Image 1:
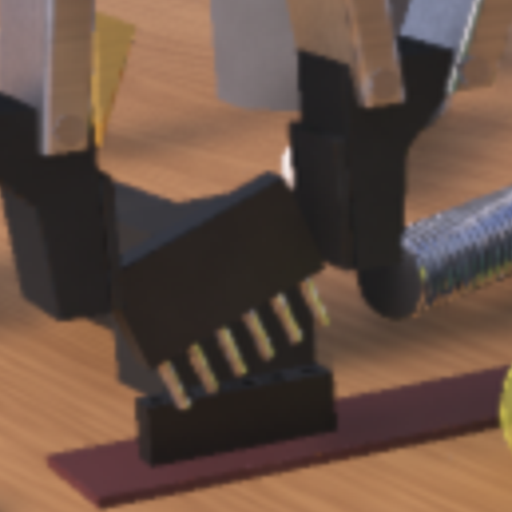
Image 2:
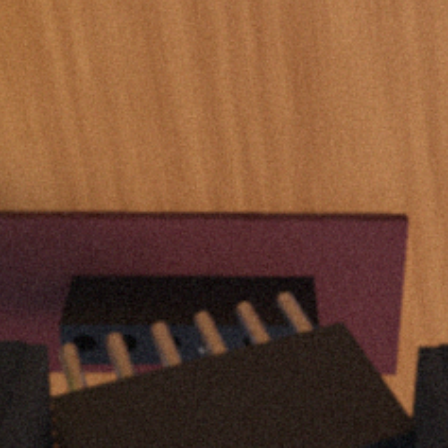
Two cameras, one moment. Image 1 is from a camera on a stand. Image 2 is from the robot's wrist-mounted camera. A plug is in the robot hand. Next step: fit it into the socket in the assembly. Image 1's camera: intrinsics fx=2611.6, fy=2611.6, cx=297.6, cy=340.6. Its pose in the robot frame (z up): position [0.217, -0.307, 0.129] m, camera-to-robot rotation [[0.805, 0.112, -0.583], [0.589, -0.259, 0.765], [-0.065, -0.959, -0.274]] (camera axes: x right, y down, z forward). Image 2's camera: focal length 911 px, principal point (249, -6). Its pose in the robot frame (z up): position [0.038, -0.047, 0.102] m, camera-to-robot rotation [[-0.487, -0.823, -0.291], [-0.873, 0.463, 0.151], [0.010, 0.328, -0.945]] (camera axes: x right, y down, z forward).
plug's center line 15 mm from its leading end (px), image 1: (215, 280)
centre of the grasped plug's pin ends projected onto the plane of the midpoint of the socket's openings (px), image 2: (183, 296)
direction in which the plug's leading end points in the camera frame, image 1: [0.38, 0.84, 0.38]
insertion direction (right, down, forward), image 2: [-0.01, -0.33, 0.94]
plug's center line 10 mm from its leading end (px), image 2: (208, 386)
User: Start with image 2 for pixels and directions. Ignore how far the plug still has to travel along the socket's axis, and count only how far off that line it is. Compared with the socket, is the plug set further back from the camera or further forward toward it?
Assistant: Further forward
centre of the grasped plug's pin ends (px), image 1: (254, 364)
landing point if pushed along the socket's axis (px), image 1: (256, 395)
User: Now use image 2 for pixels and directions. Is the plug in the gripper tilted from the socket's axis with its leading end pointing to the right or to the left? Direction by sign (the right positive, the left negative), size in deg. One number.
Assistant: -20
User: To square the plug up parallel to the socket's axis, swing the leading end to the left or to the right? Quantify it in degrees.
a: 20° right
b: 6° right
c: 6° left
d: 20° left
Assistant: a
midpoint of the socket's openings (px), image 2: (190, 345)
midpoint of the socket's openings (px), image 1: (234, 384)
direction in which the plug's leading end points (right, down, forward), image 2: [-0.36, -0.32, 0.88]
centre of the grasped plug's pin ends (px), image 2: (180, 324)
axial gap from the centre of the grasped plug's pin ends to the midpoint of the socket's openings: 4.9 mm
